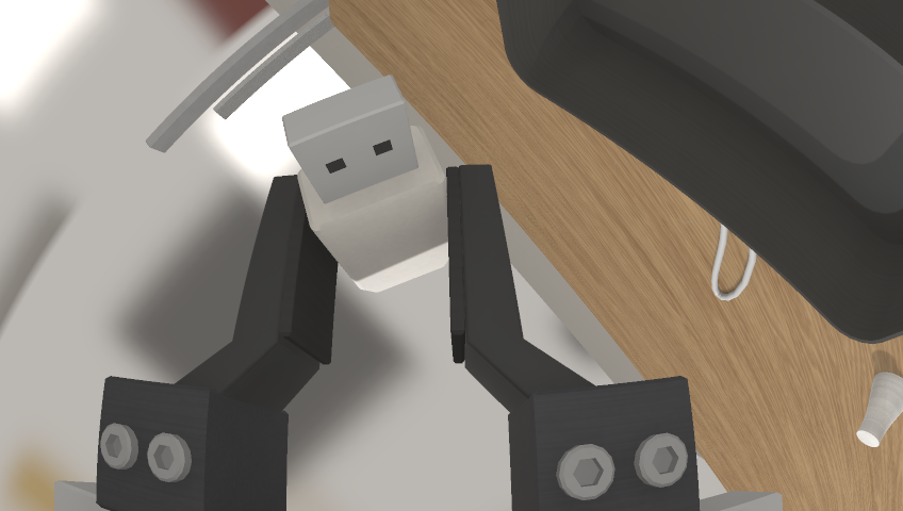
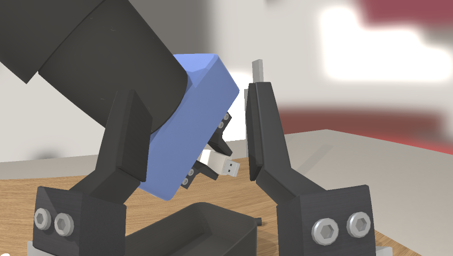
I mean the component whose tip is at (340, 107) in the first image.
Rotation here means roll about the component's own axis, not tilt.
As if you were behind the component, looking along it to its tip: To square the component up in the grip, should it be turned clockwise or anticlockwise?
anticlockwise
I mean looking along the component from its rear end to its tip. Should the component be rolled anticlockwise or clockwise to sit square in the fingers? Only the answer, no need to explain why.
anticlockwise
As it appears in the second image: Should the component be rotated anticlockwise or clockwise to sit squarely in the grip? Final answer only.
clockwise
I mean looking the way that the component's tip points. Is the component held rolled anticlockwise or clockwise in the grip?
clockwise
